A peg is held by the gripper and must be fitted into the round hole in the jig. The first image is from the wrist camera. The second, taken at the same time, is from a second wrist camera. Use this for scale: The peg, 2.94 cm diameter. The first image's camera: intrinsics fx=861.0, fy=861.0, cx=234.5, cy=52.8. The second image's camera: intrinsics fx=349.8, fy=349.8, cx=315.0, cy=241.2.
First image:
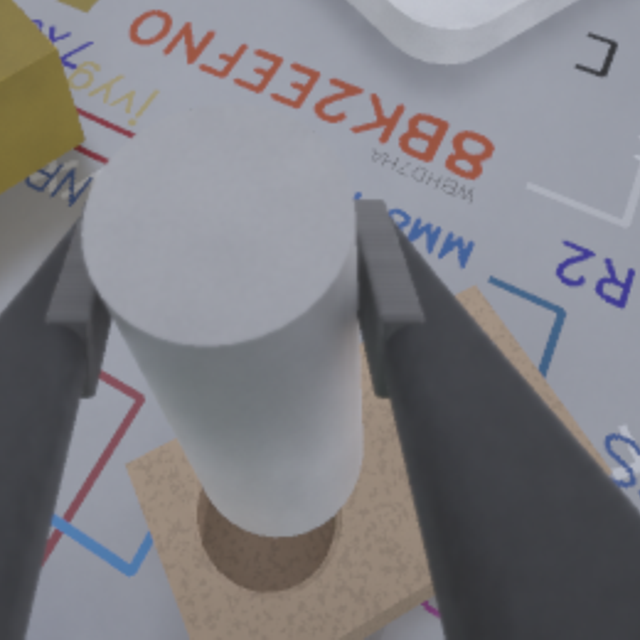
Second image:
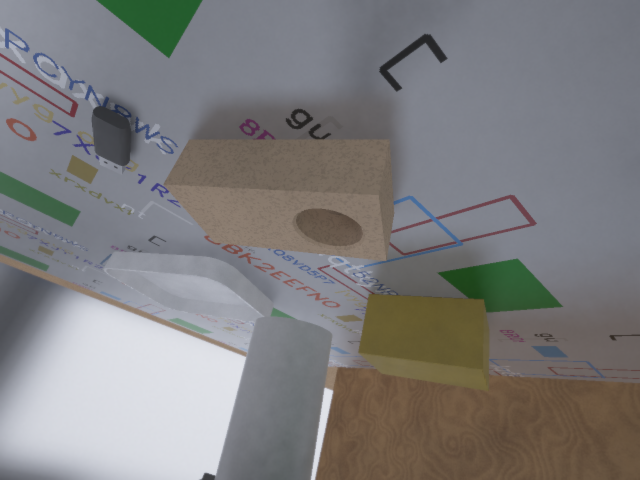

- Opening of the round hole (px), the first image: (266, 510)
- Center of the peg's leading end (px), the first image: (277, 442)
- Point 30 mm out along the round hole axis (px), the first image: (262, 468)
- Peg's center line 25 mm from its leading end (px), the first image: (264, 390)
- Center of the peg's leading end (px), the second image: (293, 329)
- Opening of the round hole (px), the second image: (328, 230)
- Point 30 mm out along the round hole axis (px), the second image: (311, 293)
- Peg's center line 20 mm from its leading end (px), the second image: (282, 385)
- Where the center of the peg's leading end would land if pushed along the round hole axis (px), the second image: (321, 228)
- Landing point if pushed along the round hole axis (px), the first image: (280, 510)

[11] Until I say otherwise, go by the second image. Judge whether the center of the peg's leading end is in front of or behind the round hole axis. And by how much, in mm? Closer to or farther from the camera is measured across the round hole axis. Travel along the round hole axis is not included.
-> 0.5 mm in front

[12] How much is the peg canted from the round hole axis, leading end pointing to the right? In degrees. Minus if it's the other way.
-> -4

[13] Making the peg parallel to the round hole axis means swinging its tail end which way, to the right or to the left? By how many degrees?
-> 4 deg left

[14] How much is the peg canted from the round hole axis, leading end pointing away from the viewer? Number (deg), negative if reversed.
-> 0
